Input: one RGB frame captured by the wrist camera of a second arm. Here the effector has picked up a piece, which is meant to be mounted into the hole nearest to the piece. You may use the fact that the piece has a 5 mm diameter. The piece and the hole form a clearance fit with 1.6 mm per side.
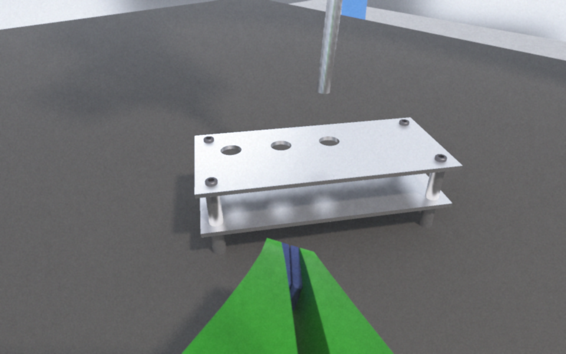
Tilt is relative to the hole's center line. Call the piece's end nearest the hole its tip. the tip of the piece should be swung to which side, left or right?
right

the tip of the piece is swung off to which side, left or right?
left

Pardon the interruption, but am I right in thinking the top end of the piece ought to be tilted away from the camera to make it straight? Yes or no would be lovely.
No

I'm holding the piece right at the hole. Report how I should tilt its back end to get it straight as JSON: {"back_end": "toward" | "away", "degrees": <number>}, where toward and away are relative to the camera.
{"back_end": "toward", "degrees": 3}

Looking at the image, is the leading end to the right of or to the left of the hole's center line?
left

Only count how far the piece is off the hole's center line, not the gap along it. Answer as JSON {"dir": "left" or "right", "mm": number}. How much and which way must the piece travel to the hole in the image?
{"dir": "right", "mm": 3.3}

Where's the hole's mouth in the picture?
(329, 141)

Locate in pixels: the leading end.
(323, 91)

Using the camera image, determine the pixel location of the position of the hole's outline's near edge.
(328, 145)

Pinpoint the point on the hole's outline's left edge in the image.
(318, 140)

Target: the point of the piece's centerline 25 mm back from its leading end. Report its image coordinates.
(332, 19)

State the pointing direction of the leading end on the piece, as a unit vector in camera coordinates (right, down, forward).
[-0.07, 0.86, 0.51]

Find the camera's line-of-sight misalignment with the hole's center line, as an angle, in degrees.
63°

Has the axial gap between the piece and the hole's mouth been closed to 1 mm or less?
no

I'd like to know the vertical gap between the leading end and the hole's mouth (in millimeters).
20.4 mm

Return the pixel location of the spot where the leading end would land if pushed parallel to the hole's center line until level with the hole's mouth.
(320, 140)

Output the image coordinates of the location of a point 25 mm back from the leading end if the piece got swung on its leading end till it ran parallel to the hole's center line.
(326, 20)
